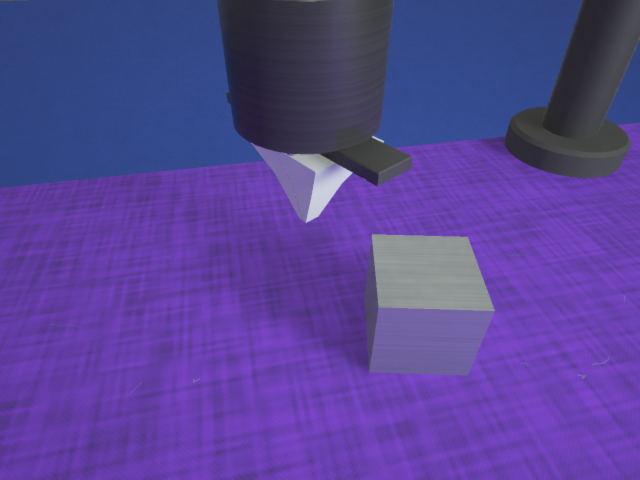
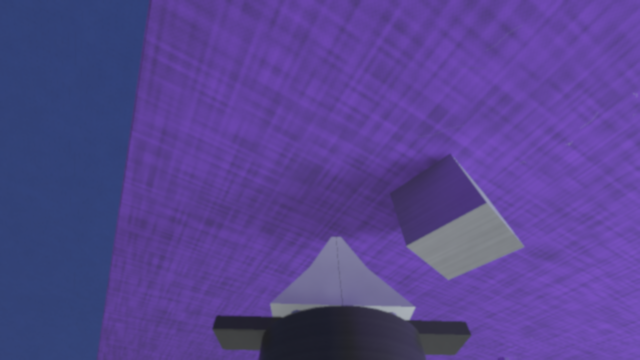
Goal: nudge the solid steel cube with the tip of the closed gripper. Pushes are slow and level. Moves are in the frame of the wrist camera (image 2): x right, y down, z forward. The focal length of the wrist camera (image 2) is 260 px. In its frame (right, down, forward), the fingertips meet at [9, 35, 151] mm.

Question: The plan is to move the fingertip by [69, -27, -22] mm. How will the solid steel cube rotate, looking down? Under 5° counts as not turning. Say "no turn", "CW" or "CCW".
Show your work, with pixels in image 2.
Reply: The push goes from [335, 240] to [477, 196].
In image 2, it goes mostly right.
The center of mass is at [449, 216]. Projected to the push's height, it's at [458, 234].
The push's line passes above the center of mass.
Pushing right, above the center of mass, turns it clockwise.
Answer: CW

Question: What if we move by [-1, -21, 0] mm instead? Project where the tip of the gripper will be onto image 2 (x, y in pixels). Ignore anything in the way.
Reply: [334, 205]

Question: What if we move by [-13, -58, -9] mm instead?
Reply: [312, 139]

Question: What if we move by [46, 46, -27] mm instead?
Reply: [435, 350]
